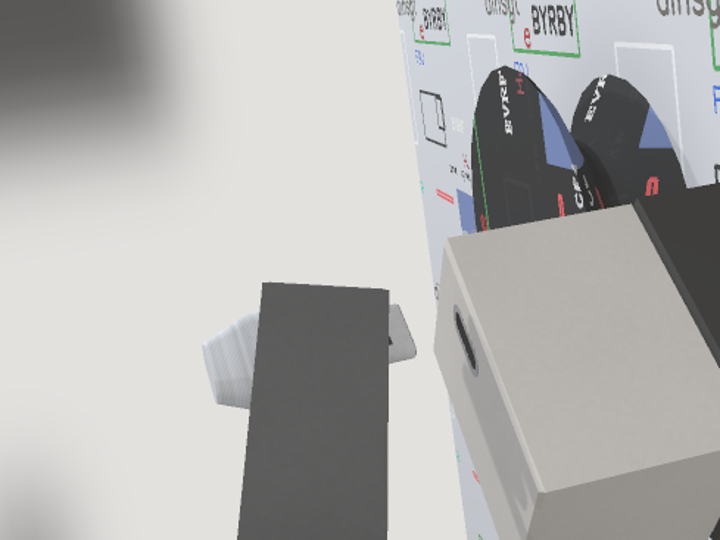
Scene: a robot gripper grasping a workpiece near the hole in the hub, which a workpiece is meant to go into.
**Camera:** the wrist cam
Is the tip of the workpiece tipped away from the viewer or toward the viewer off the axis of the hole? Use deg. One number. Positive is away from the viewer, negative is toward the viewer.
4.8

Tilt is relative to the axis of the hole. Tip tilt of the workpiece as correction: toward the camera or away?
As correction, the tip should be tilted 4.8° toward the camera.

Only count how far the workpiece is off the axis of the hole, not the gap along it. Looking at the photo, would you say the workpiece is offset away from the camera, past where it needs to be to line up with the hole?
Yes

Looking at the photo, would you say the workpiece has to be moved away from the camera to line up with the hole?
No

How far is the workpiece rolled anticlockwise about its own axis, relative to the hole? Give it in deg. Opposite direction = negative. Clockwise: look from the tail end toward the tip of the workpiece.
-1.2
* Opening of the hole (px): (465, 340)
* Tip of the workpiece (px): (406, 330)
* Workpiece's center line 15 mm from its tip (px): (293, 354)
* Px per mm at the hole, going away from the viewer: 1.8
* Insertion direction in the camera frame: [0.96, -0.17, 0.23]
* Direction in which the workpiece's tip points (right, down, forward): [0.93, -0.17, 0.31]
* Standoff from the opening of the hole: 6.9 mm
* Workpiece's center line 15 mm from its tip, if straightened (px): (292, 353)
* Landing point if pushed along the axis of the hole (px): (457, 319)
